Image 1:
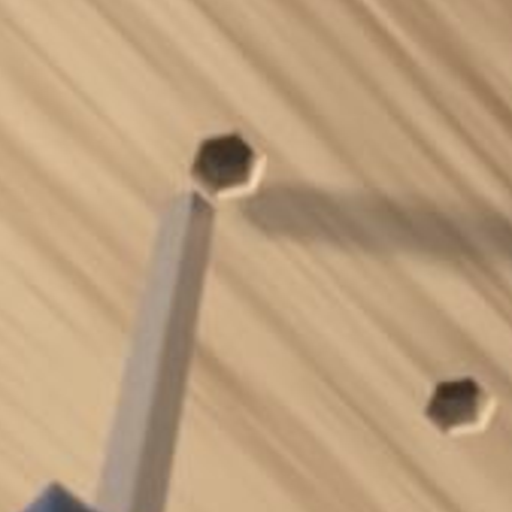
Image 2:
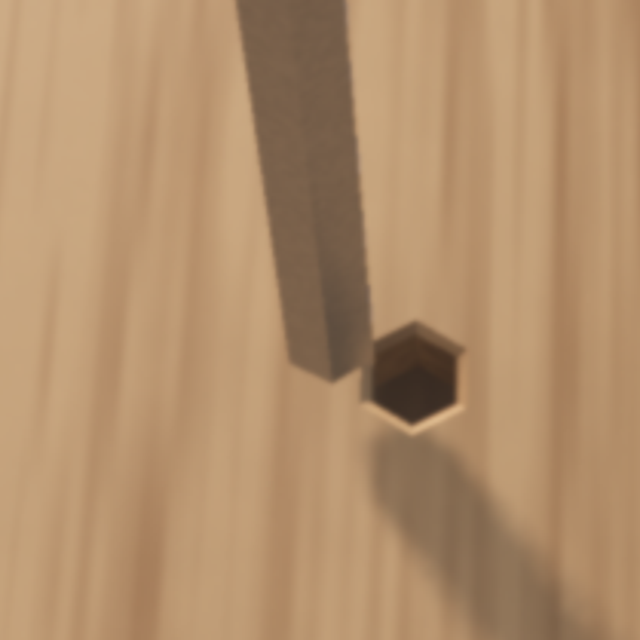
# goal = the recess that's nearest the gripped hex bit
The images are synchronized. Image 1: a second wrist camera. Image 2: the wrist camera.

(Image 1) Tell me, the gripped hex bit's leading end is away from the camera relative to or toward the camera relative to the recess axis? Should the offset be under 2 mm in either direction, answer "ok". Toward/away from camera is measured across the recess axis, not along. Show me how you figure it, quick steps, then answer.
Image 1: leading end at (187, 216), recess at (228, 165)
Image 2: leading end at (331, 341), recess at (413, 376)
Let g be the gap along the axis, d the offset away from image 1's camera, and s the offset to the right in image 1
s ≈ -2.9 mm
In image 1 it looks 3.8 mm out along the axis: 0.4 g + 0.92 d + 0.02 s = 3.8
In image 2 it looks 1.9 mm out along the axis: 0.34 g - 0.6 d - 0.72 s = 1.9
Solving: g = 3.9 mm, d = 2.5 mm
Final answer: away

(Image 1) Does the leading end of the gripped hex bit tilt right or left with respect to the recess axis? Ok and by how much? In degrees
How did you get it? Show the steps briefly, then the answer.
Leading end at (187, 216)
30 mm back along its center line: (151, 390)
If it were straight, that would be at (176, 416)
The difference has a component of 25.2 px left
At about 15.78 px/mm, that's 25.2 / 15.78 = 1.6 mm
Its rear end leans asin(1.6 / 30) = 3° that way, so its leading end points right
Final answer: right, 3°

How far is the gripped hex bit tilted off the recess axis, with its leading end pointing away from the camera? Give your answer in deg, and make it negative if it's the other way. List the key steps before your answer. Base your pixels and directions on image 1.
Leading end at (187, 216)
30 mm back along its center line: (151, 390)
If it were straight, that would be at (176, 416)
The difference has a component of 24.6 px toward the camera
At about 13.7 px/mm, that's 24.6 / 13.7 = 1.8 mm
Its rear end leans asin(1.8 / 30) = 3° that way, so its leading end points away from the camera
Final answer: 3
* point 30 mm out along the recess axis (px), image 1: (224, 354)
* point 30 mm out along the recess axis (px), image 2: (392, 111)
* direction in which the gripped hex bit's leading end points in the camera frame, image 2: [0.09, 0.49, 0.86]
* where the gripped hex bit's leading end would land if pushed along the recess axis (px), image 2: (335, 369)
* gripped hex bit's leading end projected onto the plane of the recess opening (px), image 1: (188, 195)
